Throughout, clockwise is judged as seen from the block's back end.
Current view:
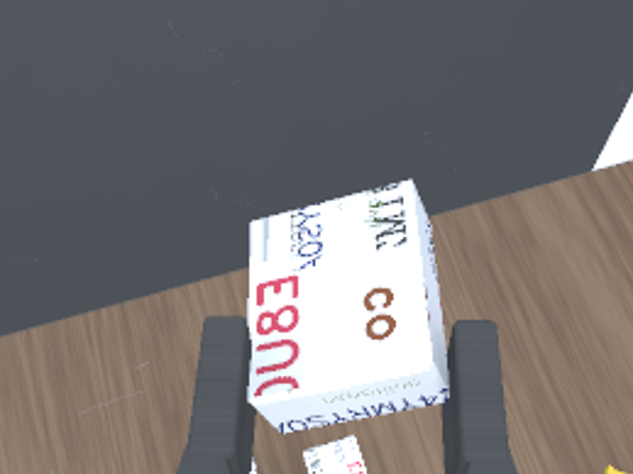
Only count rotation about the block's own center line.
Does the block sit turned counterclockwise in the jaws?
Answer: Yes

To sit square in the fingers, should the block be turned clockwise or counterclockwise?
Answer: Clockwise
